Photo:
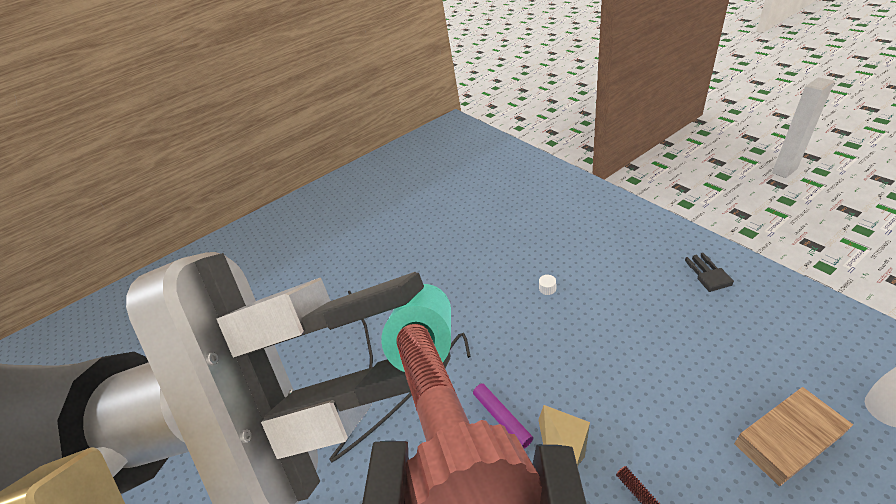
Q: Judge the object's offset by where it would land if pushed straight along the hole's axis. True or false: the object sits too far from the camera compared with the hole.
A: False

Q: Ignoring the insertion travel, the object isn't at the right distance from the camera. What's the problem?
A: It's too close to the camera.

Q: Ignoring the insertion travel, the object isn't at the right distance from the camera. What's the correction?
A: Move it farther from the camera.

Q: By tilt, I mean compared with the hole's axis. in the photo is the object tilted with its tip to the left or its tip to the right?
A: left

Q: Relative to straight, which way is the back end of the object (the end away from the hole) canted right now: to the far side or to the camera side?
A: Far side

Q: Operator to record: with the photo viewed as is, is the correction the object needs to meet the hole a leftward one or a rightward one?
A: Rightward

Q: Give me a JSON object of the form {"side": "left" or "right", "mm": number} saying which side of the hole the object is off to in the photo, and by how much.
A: {"side": "left", "mm": 1}

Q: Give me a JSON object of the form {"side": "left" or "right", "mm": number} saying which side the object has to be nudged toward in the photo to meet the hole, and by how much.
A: {"side": "right", "mm": 1}
